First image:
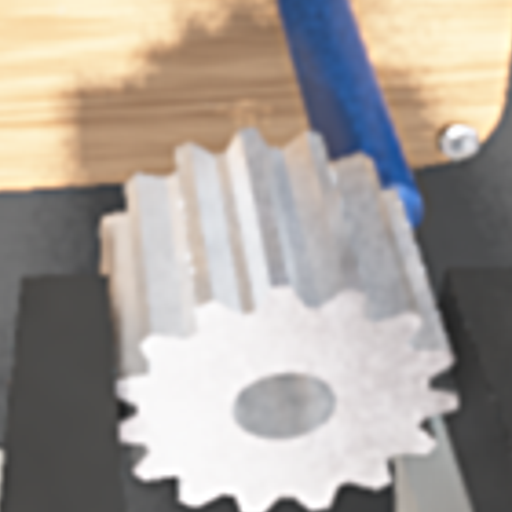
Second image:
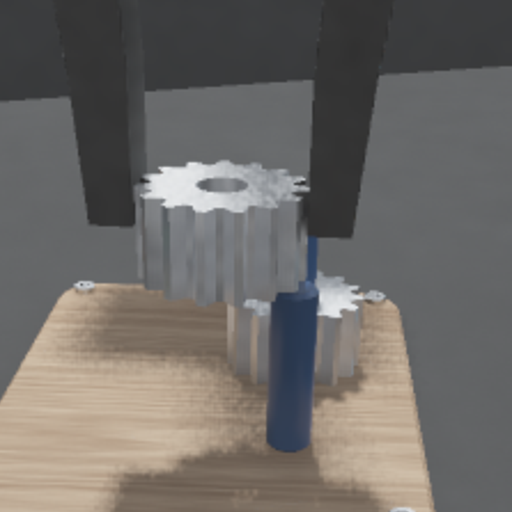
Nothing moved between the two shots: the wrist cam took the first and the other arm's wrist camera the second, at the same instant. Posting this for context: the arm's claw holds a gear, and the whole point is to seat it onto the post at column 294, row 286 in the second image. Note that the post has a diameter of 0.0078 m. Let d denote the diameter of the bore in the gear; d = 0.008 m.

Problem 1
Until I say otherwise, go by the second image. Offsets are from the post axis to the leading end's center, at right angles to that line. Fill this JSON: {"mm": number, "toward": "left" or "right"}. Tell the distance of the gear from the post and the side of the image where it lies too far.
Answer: {"mm": 11.5, "toward": "left"}
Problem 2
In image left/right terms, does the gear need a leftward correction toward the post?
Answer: No
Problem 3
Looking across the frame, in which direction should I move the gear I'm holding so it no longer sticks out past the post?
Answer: To the right.
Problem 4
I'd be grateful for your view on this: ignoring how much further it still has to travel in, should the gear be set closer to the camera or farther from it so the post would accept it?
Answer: closer
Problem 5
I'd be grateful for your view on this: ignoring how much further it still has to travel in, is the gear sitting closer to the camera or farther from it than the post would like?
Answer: farther
